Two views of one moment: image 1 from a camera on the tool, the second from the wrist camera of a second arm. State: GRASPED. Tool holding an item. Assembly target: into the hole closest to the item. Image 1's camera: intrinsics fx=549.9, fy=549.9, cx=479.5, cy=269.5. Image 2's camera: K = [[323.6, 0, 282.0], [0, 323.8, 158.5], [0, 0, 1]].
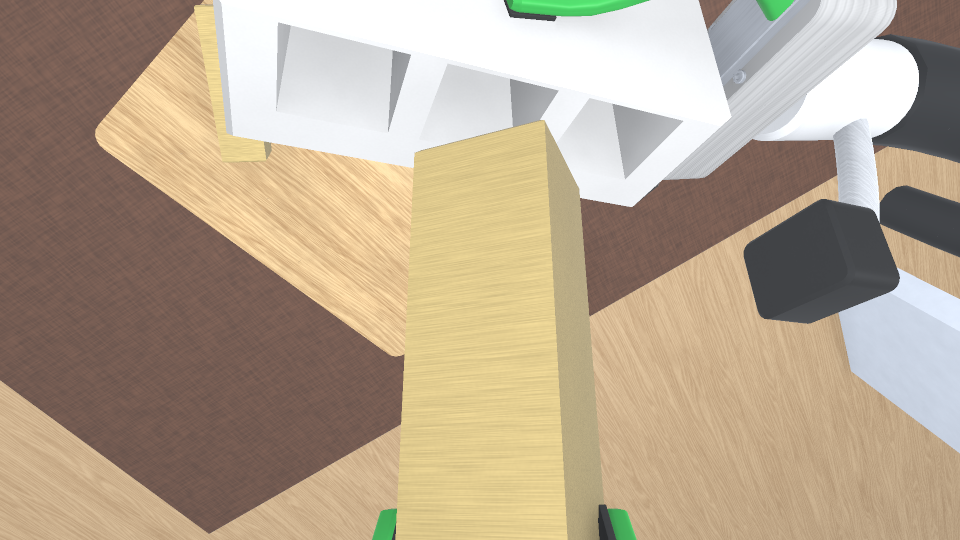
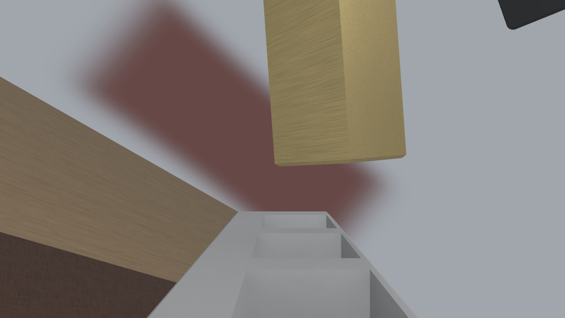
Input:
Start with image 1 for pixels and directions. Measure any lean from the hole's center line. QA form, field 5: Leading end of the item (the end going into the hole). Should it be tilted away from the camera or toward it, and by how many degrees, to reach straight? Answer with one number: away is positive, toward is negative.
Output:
4°
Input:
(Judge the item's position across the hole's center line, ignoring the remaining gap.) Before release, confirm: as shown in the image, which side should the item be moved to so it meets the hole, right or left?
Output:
Left
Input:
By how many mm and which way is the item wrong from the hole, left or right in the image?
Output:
4.0 mm right
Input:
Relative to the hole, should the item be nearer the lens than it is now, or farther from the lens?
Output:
Farther
